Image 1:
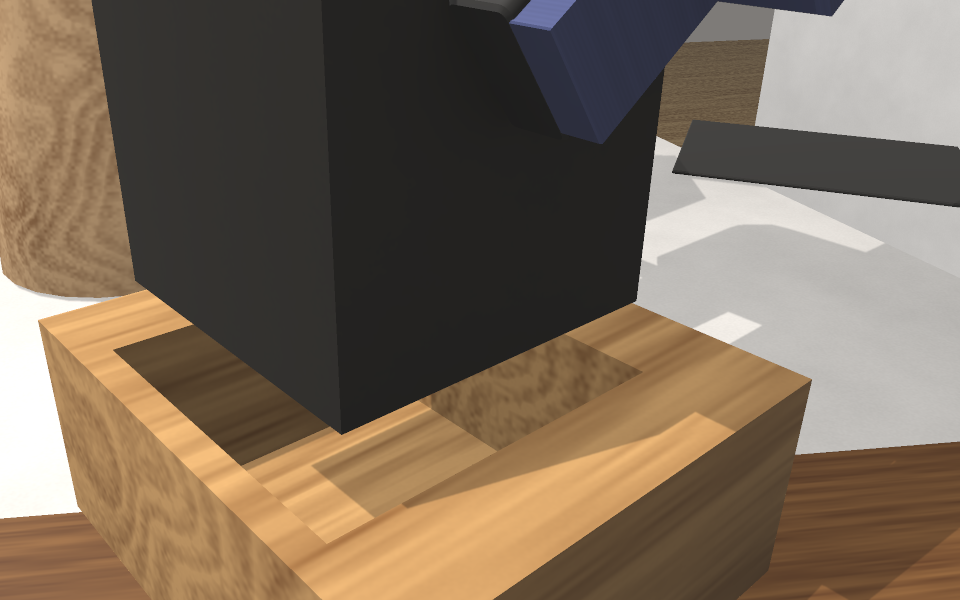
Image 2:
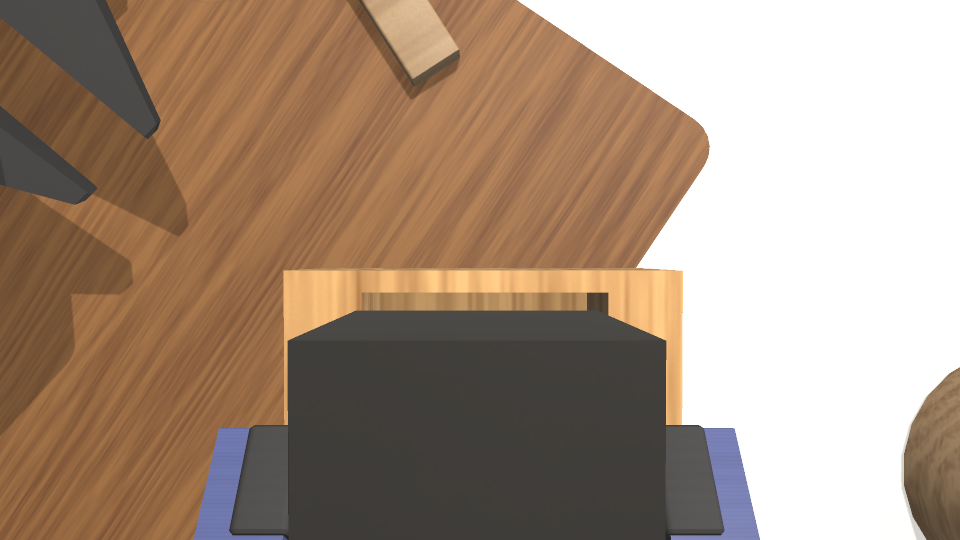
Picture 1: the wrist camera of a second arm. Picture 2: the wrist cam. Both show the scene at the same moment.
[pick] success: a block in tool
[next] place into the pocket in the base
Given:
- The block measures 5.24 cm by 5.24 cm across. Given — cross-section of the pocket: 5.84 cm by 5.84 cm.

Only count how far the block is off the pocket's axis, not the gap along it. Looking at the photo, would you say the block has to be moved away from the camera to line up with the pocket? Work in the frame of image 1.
Yes
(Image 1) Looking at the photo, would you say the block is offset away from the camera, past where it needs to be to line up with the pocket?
No
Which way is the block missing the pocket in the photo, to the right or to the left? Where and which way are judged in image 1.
It's missing it to the right.
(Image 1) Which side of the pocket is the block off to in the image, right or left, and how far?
Right, 1 mm
